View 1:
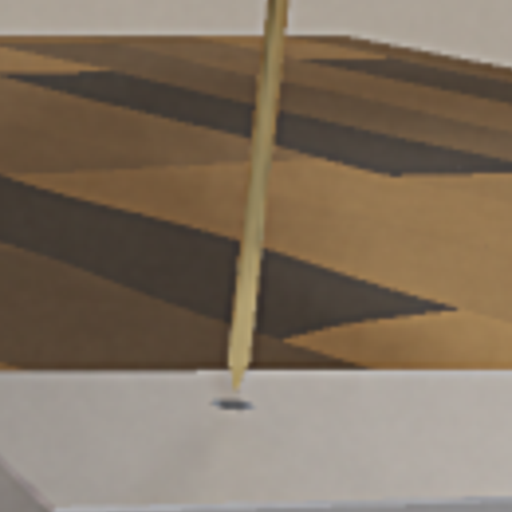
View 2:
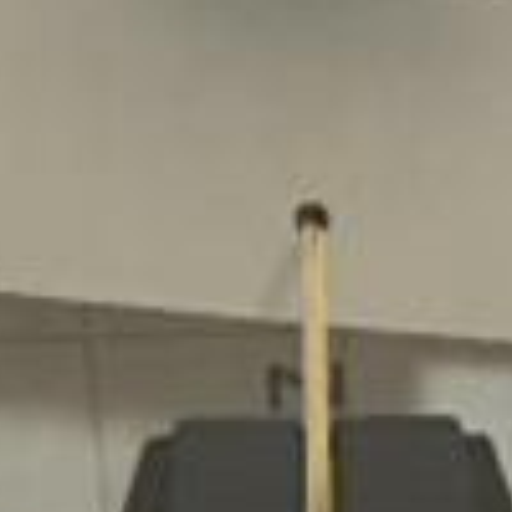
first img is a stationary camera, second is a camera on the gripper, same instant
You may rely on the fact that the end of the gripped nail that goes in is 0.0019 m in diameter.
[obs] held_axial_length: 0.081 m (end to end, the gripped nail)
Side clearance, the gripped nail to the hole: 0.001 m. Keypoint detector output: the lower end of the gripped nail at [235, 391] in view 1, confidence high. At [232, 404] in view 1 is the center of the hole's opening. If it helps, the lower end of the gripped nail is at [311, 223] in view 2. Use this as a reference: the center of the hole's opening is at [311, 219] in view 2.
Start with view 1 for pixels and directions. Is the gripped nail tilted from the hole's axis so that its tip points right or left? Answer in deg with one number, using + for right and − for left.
0
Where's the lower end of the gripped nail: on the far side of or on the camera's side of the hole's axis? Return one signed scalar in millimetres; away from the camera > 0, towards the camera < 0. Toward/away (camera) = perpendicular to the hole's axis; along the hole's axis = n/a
0
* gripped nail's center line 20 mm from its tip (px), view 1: [260, 164]
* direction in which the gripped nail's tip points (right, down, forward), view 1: [-0.09, 0.94, 0.33]
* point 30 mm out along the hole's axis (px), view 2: [313, 352]
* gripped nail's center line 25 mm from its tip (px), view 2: [314, 330]
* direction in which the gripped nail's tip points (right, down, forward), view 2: [-0.02, -0.27, 0.96]
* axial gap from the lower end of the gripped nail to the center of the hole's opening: 1 mm
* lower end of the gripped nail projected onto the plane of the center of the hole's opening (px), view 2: [311, 218]
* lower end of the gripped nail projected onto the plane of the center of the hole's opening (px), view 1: [233, 405]
